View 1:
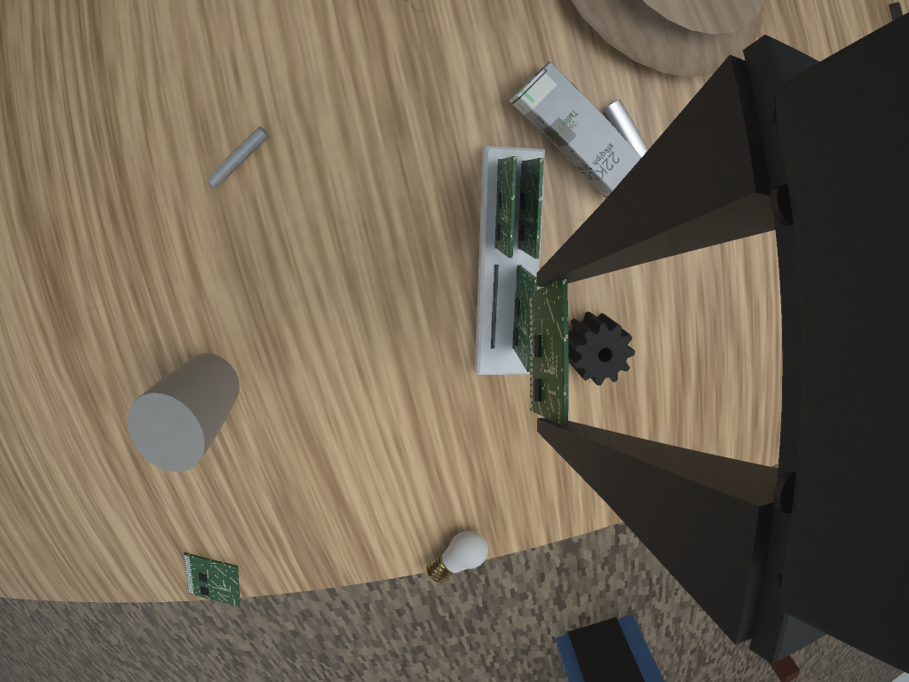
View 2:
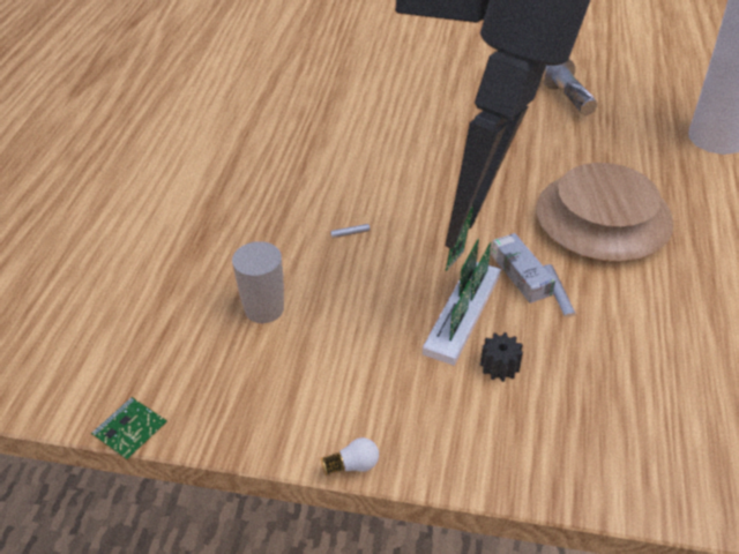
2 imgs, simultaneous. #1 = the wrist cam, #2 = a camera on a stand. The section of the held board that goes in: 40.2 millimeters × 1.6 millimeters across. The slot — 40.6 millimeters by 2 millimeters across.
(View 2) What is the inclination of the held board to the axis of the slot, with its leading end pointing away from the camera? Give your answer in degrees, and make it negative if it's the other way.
-18.1
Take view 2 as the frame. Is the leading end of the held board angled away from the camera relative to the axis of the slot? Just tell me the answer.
no
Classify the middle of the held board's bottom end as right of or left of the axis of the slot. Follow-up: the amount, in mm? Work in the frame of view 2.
2.6 mm right
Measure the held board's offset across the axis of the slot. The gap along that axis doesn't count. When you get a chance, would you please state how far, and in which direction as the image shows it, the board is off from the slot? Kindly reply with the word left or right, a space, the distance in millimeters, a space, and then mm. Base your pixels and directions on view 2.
right 2.6 mm
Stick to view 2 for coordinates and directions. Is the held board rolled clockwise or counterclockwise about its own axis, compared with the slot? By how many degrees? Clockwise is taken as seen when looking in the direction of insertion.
0.0°
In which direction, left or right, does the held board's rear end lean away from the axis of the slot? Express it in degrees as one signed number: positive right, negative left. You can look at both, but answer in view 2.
5.9
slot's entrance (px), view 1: [494, 307]
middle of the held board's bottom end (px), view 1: [532, 352]
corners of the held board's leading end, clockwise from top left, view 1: [529, 294], [533, 294], [534, 409], [529, 410]
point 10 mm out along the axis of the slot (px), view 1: [498, 312]
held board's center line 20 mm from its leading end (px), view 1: [547, 352]
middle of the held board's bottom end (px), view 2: [454, 261]
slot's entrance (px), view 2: [446, 319]
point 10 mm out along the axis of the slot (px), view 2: [447, 311]
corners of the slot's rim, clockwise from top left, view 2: [454, 302], [456, 303], [438, 337], [436, 336]
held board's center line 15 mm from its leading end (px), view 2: [458, 243]
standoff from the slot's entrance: 66.2 mm
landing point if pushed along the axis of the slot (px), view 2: [449, 319]
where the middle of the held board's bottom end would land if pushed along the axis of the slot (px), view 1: [500, 306]
